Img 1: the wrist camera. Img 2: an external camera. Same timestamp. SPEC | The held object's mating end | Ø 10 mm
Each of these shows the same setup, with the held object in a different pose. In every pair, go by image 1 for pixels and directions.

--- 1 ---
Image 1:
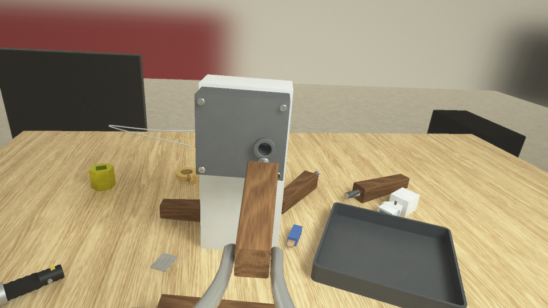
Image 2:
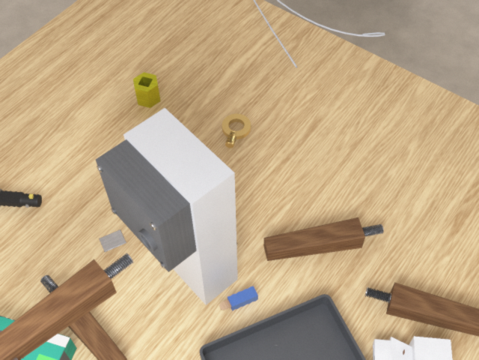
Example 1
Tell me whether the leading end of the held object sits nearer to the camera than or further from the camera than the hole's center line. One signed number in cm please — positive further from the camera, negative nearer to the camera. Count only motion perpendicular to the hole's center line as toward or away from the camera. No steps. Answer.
0.54
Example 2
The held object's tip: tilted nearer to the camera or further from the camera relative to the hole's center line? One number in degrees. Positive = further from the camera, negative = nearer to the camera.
0

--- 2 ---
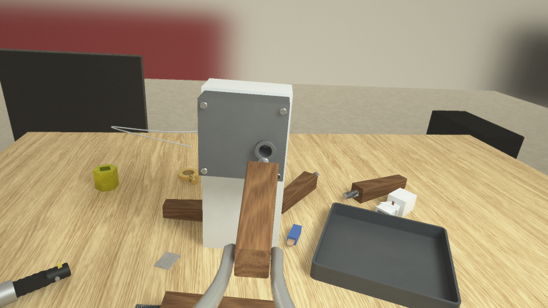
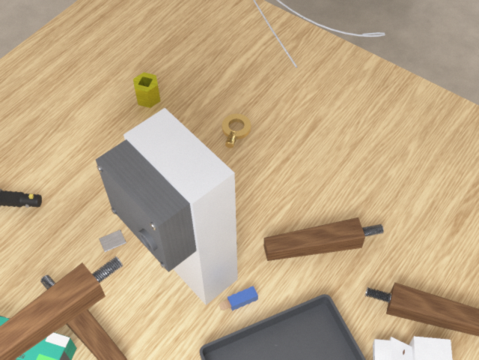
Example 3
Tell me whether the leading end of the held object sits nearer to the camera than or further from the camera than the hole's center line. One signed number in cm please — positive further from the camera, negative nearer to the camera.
0.00
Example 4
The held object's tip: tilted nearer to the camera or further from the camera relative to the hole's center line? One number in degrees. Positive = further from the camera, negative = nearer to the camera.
0

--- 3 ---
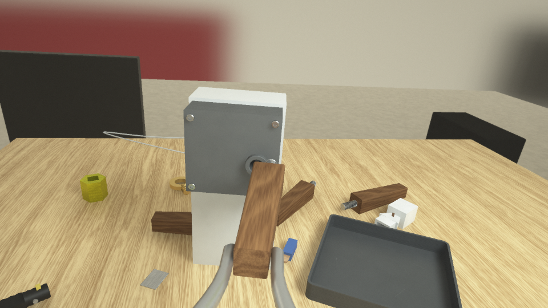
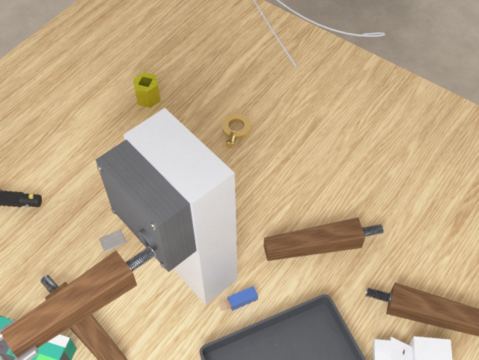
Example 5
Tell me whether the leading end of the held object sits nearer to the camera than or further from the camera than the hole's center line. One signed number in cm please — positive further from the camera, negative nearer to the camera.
-0.42
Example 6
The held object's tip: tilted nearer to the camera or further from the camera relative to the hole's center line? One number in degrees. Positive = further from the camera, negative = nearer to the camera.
0

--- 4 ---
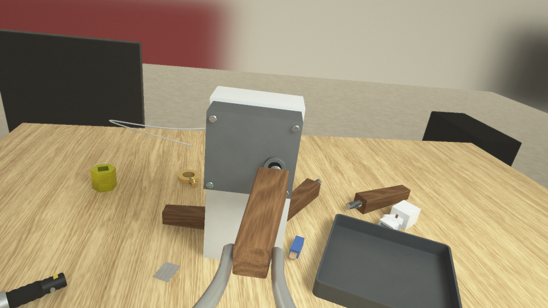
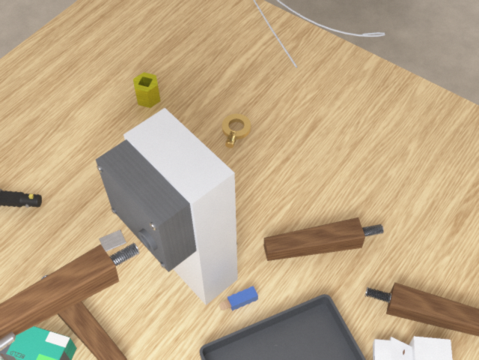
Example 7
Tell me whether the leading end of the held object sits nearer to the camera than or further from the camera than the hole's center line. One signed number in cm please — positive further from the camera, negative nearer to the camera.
-0.20
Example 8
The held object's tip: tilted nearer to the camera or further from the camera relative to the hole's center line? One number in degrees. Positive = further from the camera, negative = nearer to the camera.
5
